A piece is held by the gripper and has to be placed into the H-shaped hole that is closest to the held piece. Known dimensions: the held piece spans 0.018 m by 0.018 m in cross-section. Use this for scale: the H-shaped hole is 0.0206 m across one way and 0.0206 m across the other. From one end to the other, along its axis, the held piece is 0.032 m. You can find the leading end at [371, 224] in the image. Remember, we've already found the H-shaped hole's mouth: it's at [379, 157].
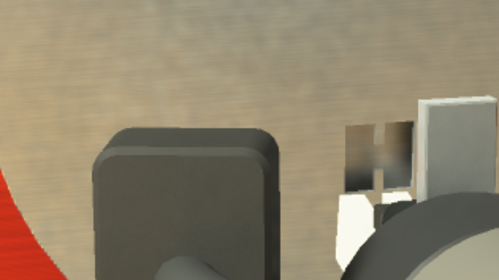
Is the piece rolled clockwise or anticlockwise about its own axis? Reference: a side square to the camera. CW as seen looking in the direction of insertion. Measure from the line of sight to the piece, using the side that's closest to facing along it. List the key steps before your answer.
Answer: Across its leading end, its midline runs from [337, 226] to [404, 222]
Square to the camera, that would run from [341, 243] to [400, 206]
So it's rolled about 32° clockwise
=> clockwise

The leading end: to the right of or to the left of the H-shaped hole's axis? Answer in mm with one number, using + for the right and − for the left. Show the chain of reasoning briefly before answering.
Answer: Leading end at [371, 224], H-shaped hole at [379, 157]
Gap along the axis ≈ 54.2 mm
Pushed straight in, it lands at [316, 161]
Its miss has a component of 63.5 px to the left
Scale that way ≈ 3.37 px/mm
Offset = 63.5 / 3.37 = 18.8 mm
=> -18.8

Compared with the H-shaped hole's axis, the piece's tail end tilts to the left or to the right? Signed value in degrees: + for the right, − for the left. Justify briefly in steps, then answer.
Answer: Leading end at [371, 224]
10 mm back along its center line: [381, 241]
If it were straight, that would be at [382, 237]
The difference has a component of 0.5 px to the left
At about 3.75 px/mm, that's 0.5 / 3.75 = 0.1 mm
Its tail end leans asin(0.1 / 10) = 1° that way, so its leading end points to the right
=> -1

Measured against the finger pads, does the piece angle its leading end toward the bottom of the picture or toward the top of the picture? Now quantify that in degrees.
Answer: Unclear from this view: somewhere between 41 degrees up and 2 degrees up. A closer look or another angle would help.

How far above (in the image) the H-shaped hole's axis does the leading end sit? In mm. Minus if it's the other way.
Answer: -0.2
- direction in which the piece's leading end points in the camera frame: [-0.16, -0.45, 0.88]
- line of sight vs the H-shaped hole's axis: 25 degrees
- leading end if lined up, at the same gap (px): [440, 220]
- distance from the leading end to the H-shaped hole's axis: 18.8 mm
